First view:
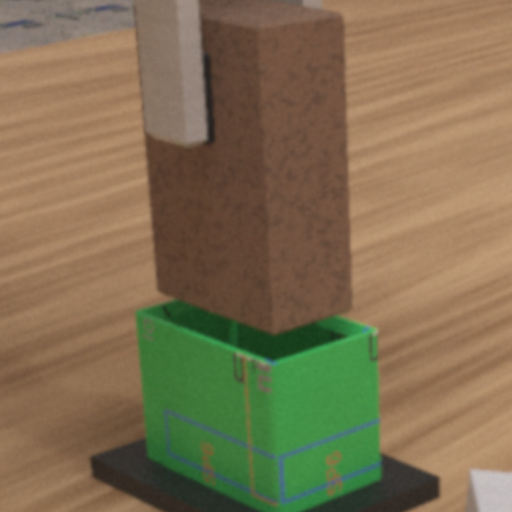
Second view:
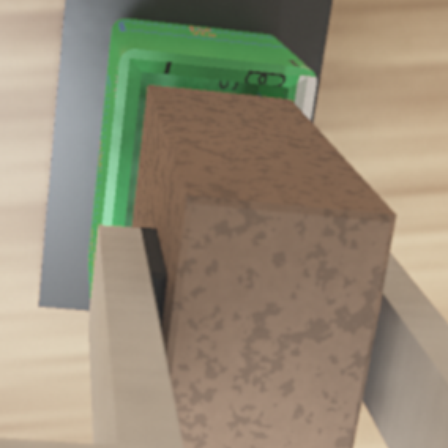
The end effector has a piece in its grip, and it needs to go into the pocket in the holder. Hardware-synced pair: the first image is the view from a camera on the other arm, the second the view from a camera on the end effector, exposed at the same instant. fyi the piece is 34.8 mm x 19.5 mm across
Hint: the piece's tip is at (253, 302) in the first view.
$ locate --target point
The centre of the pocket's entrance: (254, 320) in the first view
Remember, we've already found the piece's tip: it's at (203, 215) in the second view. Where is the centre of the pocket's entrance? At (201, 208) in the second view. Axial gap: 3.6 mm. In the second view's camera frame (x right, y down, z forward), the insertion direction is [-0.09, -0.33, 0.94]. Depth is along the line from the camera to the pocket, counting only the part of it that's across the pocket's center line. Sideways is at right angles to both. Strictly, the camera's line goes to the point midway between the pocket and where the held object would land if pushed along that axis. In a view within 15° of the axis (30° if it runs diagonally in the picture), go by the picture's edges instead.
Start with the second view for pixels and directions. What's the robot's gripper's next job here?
It's lined up and straight, so slide it straight in.
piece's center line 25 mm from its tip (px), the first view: (246, 174)
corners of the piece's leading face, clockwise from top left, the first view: (161, 293), (235, 273), (348, 311), (273, 334)
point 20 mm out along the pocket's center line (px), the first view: (249, 219)
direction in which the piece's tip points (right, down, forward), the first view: [-0.01, 0.90, 0.44]
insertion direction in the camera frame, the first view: [-0.01, 0.90, 0.44]
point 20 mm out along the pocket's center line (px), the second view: (218, 252)
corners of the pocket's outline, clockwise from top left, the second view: (142, 74), (291, 90), (254, 331), (115, 319)
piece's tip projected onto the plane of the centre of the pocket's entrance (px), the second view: (200, 208)
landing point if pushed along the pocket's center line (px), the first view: (254, 320)
